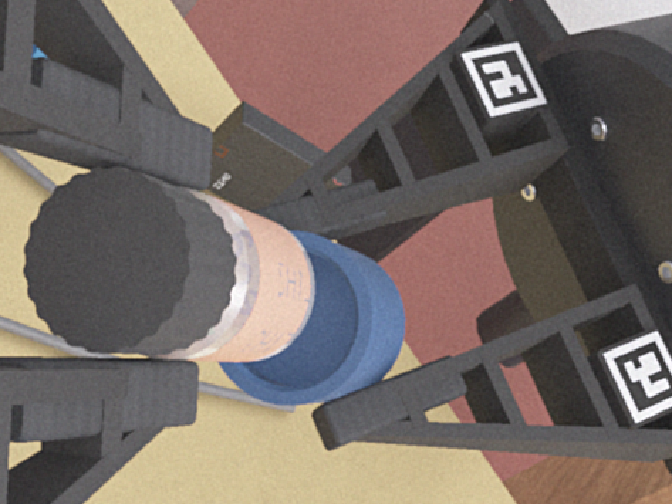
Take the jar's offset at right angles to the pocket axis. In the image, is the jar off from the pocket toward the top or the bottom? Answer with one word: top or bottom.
top
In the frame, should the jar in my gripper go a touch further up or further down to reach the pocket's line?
down
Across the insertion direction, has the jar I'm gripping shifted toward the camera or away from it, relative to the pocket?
It has shifted toward the camera.
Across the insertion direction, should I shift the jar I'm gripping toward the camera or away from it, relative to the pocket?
I should shift it away from the camera.
